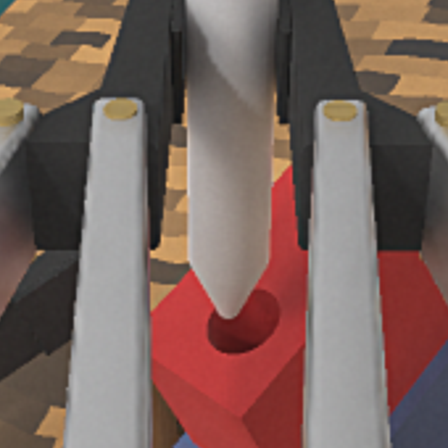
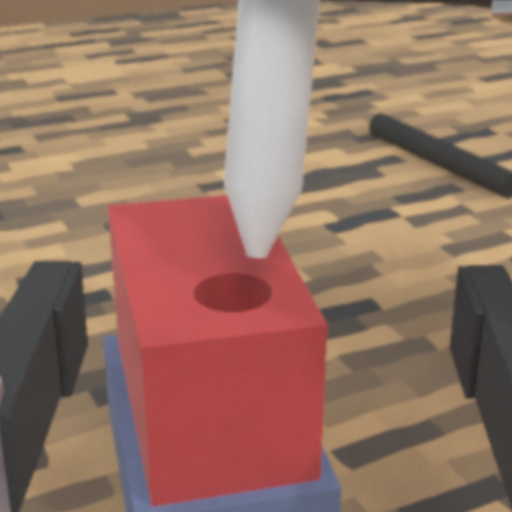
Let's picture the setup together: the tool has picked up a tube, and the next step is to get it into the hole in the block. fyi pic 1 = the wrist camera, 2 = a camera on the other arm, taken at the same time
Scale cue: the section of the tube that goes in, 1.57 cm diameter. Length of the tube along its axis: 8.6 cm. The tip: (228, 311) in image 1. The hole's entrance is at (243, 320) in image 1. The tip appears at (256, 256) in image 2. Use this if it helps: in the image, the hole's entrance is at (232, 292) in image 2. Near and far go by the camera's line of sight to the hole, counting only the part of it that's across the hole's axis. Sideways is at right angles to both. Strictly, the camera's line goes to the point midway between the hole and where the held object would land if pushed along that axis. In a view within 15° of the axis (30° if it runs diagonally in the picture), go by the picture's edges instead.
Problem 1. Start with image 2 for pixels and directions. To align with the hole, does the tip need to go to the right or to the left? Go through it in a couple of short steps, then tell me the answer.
Tip at (256, 256), hole at (232, 292)
Gap along the axis ≈ 9.9 mm
Pushed straight in, it lands at (256, 298)
Its miss has a component of 23.6 px to the right
Scale that way ≈ 4.83 px/mm
Offset = 23.6 / 4.83 = 4.9 mm
So: Left
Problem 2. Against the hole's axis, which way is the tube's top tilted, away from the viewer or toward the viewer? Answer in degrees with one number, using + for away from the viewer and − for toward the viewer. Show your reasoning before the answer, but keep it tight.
If it were straight, the tube would be seen about 62° from end-on
It's seen about 83° from end-on
Its top leans 83 - 62 = 21° away from the viewer, so its tip points toward the viewer
So: 21
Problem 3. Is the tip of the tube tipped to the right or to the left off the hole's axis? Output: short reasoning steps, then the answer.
Tip at (256, 256)
30 mm back along its center line: (270, 106)
If it were straight, that would be at (257, 114)
The difference has a component of 14.0 px to the right
At about 5.2 px/mm, that's 14.0 / 5.2 = 2.7 mm
Its top leans asin(2.7 / 30) = 5° that way, so its tip points to the left
So: Left
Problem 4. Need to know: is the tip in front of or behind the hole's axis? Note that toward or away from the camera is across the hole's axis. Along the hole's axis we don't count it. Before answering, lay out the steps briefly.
Image 2: tip at (256, 256), hole at (232, 292)
Image 1: tip at (228, 311), hole at (243, 320)
Let g be the gap along the axis, d the offset away from image 2's camera, and s the offset to the right in image 2
s ≈ 4.9 mm
In image 2 it looks 7.2 mm out along the axis: 0.87 g + 0.5 d - 0.01 s = 7.2
In image 1 it looks -1.7 mm across the axis (right is positive): 0.98 d + 0.19 s = -1.7
Solving: g = 9.9 mm, d = -2.7 mm
So: In front
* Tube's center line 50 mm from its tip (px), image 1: (230, 96)
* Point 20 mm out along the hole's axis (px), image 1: (208, 257)
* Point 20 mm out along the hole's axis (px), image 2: (232, 205)
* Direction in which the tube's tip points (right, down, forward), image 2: [-0.09, 0.99, 0.14]
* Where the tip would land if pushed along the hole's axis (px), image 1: (245, 341)
